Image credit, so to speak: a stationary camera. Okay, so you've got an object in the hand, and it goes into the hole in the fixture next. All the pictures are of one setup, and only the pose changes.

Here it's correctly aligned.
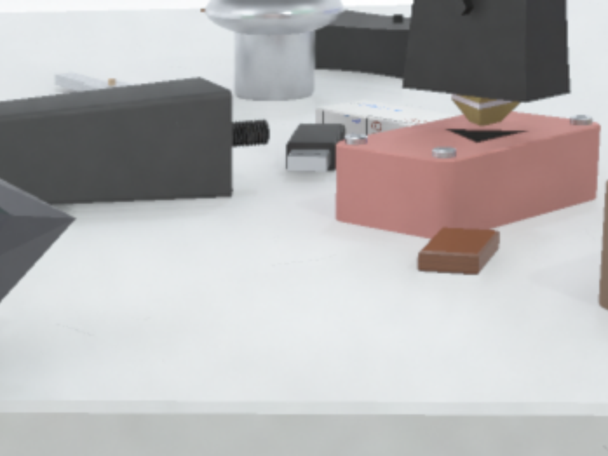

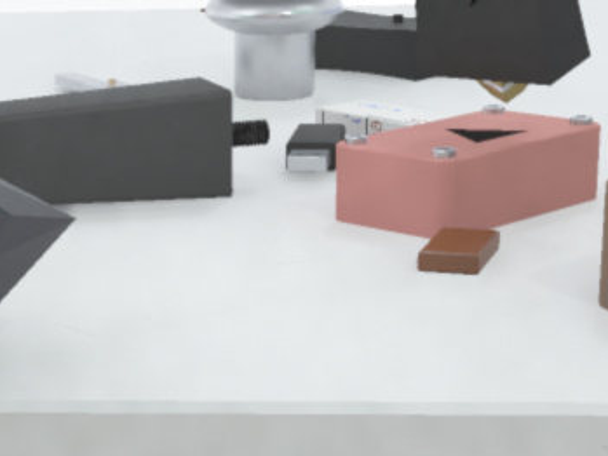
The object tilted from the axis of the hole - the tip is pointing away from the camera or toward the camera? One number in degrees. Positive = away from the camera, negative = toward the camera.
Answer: +12.6
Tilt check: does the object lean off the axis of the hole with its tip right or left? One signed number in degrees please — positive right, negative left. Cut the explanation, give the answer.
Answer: +9.2
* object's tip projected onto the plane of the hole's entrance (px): [505, 135]

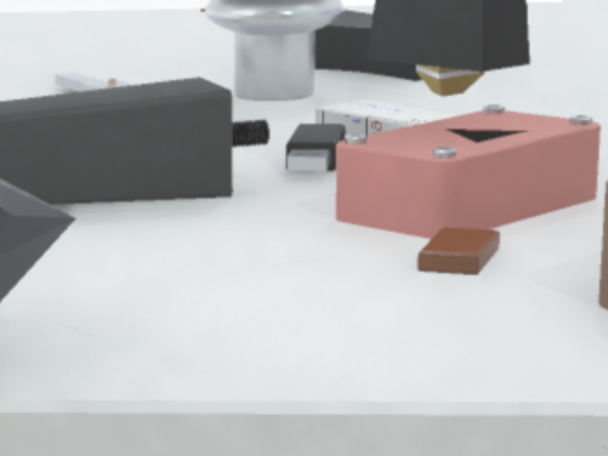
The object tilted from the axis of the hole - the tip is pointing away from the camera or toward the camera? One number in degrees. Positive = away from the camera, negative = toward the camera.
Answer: -0.9
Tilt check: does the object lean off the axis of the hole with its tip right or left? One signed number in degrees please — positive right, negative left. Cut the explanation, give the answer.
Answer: -0.3
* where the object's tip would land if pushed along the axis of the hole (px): [444, 128]

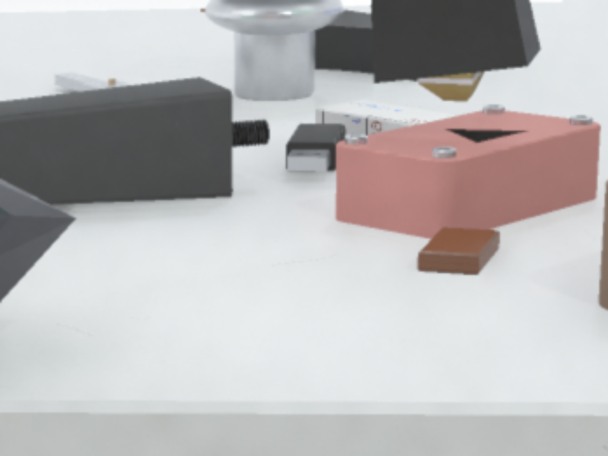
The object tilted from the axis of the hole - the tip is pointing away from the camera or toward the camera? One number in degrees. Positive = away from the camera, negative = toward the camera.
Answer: +3.6
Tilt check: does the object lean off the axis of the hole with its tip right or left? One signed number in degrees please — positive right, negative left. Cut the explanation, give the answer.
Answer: +8.6
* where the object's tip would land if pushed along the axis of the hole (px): [460, 136]

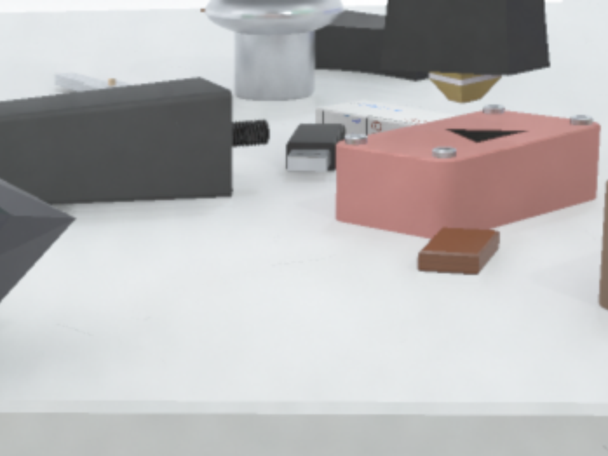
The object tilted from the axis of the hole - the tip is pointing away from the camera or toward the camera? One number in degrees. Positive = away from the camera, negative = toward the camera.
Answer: -1.6
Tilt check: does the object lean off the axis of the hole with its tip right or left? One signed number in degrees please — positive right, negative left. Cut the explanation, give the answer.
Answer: +1.6
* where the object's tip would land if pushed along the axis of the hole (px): [462, 133]

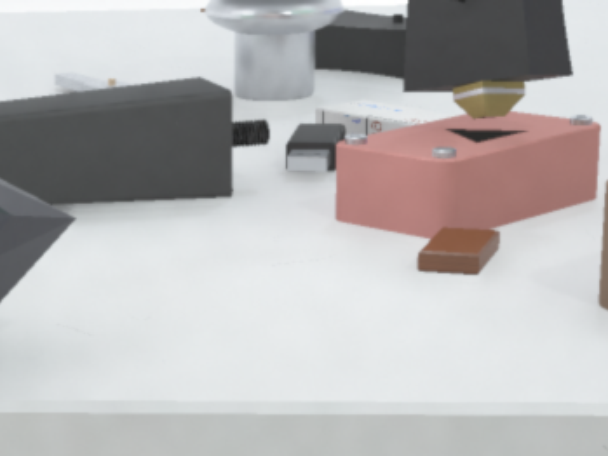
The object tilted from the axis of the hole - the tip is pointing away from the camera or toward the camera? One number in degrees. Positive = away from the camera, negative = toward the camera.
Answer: -13.1
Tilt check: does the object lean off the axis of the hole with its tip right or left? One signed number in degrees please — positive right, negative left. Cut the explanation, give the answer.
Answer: +4.8
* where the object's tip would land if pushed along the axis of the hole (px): [487, 135]
